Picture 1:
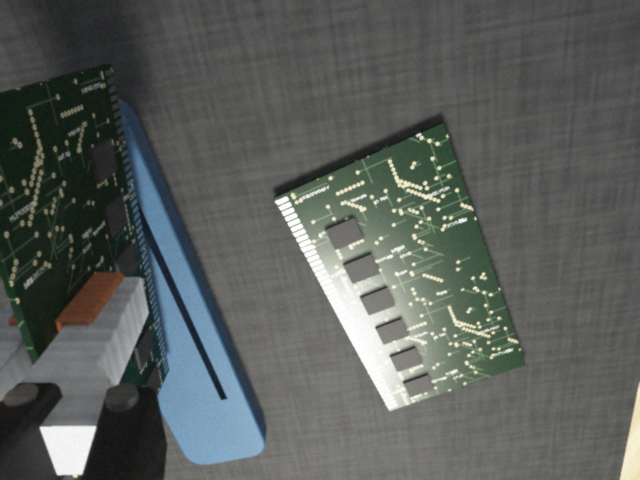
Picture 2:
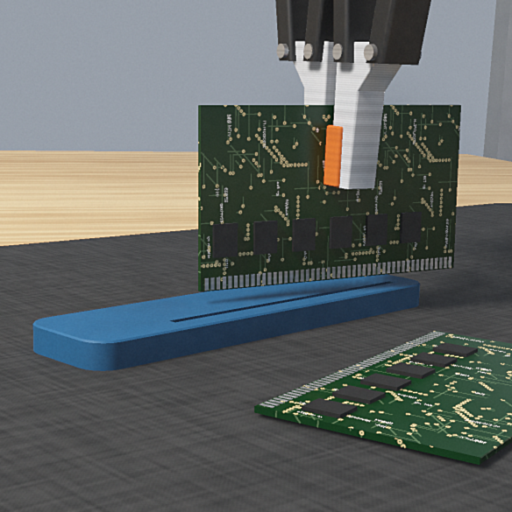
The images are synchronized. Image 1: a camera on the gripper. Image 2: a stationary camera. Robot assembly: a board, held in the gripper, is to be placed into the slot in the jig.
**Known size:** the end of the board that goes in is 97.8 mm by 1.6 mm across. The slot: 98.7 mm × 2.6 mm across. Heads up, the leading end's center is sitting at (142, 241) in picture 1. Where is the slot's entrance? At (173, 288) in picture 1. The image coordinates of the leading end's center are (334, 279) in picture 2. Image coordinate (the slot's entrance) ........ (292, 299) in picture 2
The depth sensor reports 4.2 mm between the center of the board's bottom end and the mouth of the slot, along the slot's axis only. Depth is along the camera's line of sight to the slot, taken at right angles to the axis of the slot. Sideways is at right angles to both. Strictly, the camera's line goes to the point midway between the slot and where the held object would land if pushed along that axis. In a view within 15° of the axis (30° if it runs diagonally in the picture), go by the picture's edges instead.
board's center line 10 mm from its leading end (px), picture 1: (129, 258)
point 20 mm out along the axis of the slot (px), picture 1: (154, 327)
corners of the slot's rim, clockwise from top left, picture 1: (103, 147), (112, 144), (226, 395), (219, 396)
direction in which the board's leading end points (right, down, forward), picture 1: [0.02, -0.46, 0.89]
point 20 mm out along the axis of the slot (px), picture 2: (295, 234)
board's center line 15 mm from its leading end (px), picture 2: (335, 231)
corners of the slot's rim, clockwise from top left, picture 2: (173, 319), (385, 281), (392, 283), (179, 321)
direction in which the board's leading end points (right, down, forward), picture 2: [-0.01, 0.98, 0.21]
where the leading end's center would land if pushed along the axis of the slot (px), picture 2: (333, 291)
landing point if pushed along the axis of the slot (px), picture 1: (147, 235)
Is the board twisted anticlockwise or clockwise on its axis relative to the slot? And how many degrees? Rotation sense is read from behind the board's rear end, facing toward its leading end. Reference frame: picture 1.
14° clockwise
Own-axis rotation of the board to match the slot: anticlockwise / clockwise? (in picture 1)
anticlockwise
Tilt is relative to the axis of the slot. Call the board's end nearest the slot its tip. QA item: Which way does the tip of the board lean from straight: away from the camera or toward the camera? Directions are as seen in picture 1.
The tip leans 2° toward the camera.
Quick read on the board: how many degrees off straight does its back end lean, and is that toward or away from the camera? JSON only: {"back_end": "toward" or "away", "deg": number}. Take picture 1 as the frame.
{"back_end": "away", "deg": 2}
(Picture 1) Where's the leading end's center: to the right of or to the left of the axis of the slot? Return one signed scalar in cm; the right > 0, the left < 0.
-1.50
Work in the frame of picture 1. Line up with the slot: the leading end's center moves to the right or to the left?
right
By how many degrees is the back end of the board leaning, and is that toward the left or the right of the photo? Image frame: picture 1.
2°, toward the left.
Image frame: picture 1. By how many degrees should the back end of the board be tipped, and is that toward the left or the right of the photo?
2°, toward the right.
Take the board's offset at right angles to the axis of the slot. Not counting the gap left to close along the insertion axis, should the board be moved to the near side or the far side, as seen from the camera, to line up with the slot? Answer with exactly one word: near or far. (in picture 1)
far
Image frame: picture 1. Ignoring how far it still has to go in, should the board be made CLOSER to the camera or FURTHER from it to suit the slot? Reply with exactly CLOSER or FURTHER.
FURTHER
